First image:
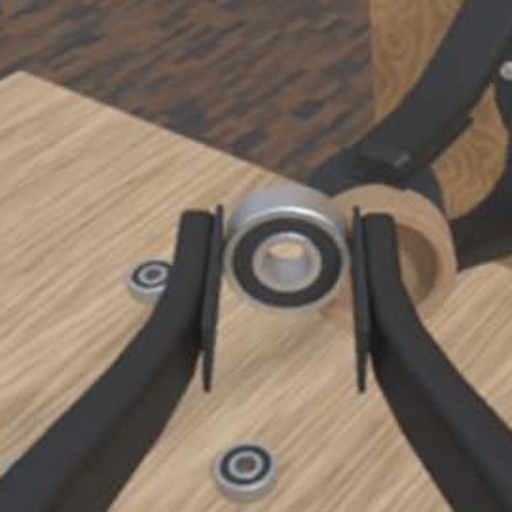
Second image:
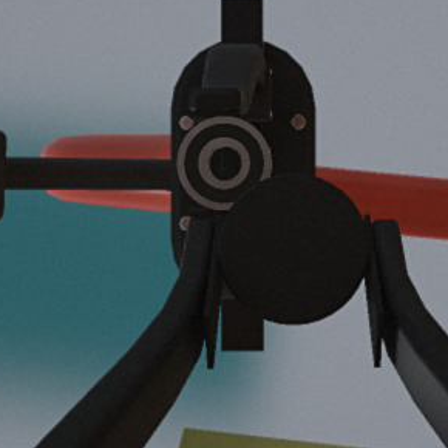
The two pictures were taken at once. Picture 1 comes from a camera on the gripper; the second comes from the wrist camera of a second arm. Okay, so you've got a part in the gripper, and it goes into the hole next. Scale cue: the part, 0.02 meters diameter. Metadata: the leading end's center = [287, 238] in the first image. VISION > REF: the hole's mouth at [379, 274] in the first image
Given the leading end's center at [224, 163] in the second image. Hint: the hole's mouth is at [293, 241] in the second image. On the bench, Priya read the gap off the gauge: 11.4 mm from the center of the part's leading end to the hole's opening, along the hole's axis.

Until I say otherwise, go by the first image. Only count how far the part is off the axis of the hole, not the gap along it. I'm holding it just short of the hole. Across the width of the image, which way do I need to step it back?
To the right.
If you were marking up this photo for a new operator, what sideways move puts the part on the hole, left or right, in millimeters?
Right, 15.1 mm
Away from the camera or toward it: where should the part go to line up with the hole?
Away from it
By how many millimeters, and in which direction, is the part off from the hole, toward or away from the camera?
15.8 mm toward the camera
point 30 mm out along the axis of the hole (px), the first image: [390, 389]
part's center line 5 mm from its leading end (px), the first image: [287, 256]
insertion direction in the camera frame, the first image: [-0.03, -0.48, 0.88]
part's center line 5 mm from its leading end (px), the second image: [225, 163]
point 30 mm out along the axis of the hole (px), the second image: [293, 234]
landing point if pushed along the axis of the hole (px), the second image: [220, 161]
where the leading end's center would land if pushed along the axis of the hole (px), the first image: [288, 201]
